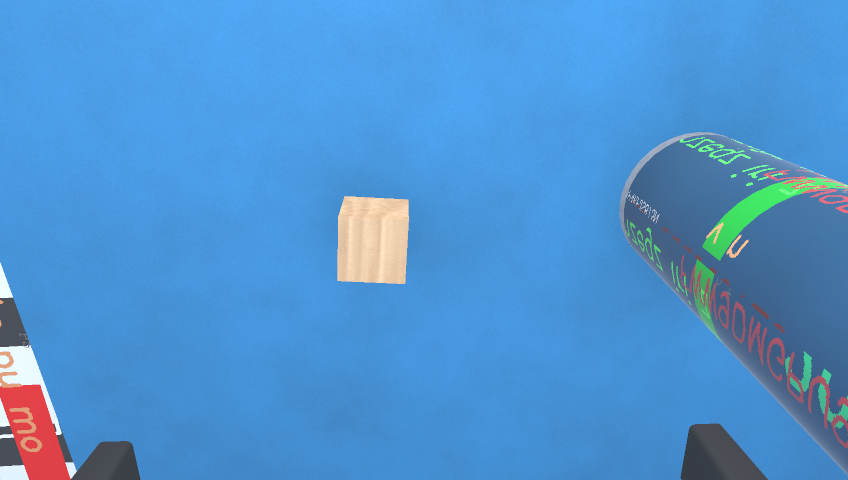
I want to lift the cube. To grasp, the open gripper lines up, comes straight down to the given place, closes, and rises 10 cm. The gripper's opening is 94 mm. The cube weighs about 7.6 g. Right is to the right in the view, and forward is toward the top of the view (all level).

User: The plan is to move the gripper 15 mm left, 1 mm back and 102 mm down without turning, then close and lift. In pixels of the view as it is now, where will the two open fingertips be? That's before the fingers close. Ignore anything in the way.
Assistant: [220, 251] and [507, 245]

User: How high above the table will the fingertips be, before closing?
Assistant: 28 mm

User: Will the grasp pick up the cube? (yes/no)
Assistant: no

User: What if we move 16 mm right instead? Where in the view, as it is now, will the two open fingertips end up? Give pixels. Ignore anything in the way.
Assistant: [231, 468] and [773, 451]

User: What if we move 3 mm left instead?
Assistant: [120, 470] and [667, 453]
